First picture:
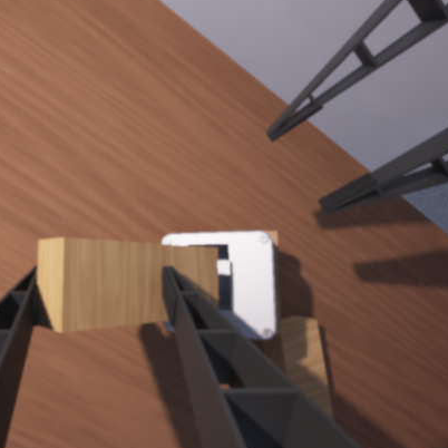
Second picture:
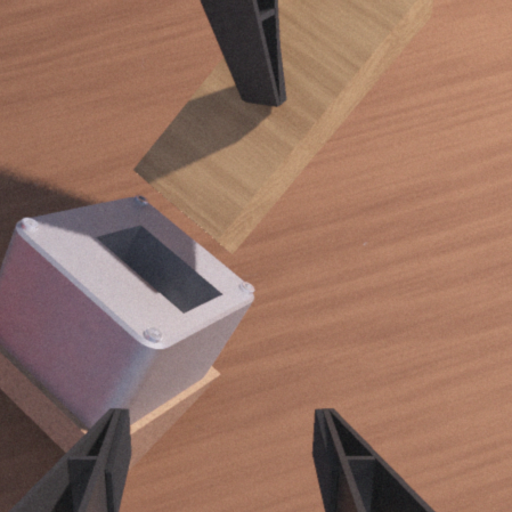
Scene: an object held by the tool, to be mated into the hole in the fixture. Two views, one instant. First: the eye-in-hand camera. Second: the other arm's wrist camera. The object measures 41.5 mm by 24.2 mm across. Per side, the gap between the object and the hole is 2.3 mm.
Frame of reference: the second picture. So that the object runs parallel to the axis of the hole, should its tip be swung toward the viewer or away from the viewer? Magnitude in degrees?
25° away
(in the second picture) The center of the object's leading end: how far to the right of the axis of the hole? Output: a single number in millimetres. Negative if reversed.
-1
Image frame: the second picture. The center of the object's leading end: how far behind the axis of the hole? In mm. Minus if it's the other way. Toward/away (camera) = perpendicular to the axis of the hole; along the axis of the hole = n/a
1
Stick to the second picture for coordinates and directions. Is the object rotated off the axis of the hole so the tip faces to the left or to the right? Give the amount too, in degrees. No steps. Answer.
12° left
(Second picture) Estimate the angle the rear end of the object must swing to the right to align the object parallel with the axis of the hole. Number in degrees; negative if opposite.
-12
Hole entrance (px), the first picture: (208, 276)
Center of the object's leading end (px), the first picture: (202, 280)
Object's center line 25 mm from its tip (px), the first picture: (176, 280)
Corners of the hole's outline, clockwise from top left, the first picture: (187, 244), (228, 243), (231, 310), (188, 308)
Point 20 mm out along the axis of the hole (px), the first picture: (203, 277)
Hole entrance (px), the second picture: (160, 266)
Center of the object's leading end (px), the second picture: (183, 213)
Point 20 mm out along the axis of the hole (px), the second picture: (182, 225)
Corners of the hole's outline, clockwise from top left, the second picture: (95, 237), (140, 224), (223, 294), (183, 313)
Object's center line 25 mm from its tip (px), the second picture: (227, 160)
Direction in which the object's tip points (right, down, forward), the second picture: [-0.64, 0.76, 0.10]
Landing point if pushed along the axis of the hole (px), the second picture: (157, 263)
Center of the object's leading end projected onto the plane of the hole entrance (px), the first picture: (208, 278)
